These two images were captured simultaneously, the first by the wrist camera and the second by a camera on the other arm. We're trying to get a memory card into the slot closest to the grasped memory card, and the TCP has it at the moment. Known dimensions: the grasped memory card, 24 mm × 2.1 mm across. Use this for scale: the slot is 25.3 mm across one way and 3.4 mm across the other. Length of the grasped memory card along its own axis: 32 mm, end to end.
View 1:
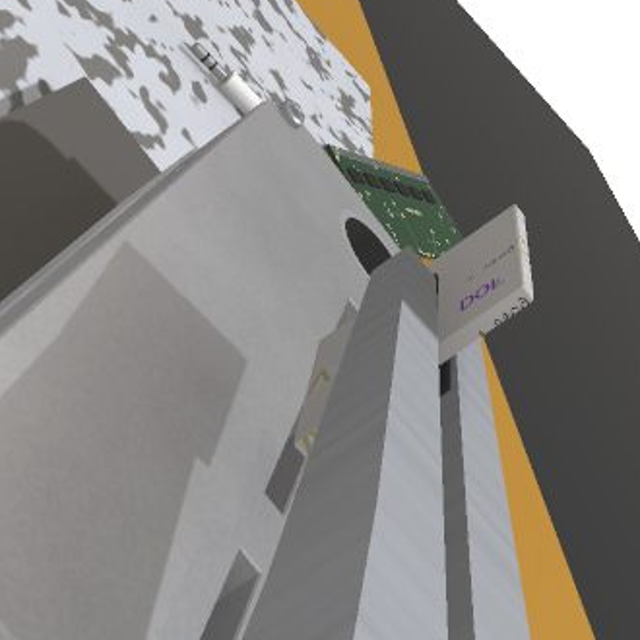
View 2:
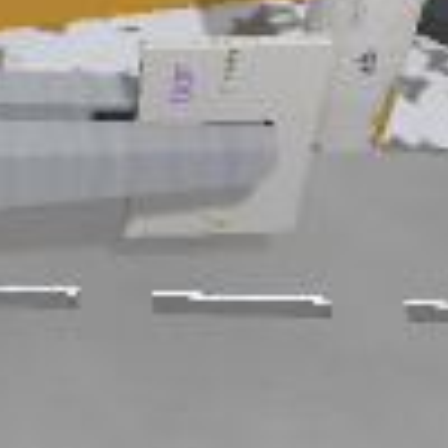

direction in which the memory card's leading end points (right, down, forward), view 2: [-0.03, 0.63, 0.77]
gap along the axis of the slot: 9 mm
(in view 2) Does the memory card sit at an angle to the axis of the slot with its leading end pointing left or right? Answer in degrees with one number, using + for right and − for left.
0
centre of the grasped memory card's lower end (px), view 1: (311, 395)
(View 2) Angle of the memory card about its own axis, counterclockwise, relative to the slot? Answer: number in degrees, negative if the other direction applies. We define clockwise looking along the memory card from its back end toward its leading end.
+6
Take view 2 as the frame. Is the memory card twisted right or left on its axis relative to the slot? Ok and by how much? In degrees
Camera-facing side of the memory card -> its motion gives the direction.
right, 6°
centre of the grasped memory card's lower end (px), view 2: (208, 230)
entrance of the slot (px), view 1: (296, 450)
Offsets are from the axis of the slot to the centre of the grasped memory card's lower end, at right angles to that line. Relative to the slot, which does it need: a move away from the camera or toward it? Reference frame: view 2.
toward
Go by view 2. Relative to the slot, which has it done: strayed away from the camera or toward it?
away
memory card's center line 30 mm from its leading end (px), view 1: (510, 257)
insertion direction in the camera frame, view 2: [-0.03, 0.63, 0.77]
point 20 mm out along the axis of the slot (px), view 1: (420, 364)
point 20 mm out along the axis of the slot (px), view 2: (262, 199)
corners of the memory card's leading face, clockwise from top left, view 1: (318, 341), (328, 353), (303, 458), (291, 444)
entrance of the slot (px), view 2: (242, 305)
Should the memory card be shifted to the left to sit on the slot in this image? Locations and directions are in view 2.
No
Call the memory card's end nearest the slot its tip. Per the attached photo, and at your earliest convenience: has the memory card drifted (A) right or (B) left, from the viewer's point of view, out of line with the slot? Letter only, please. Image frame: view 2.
B
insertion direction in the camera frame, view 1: [-0.80, 0.58, 0.15]
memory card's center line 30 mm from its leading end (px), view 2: (236, 53)
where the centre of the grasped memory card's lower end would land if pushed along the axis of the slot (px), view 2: (201, 274)
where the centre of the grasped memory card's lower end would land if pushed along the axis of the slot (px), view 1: (256, 433)
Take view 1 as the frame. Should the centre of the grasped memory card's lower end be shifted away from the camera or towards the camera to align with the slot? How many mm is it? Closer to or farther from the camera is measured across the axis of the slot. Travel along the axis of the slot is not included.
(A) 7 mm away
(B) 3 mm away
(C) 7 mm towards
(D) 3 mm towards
A
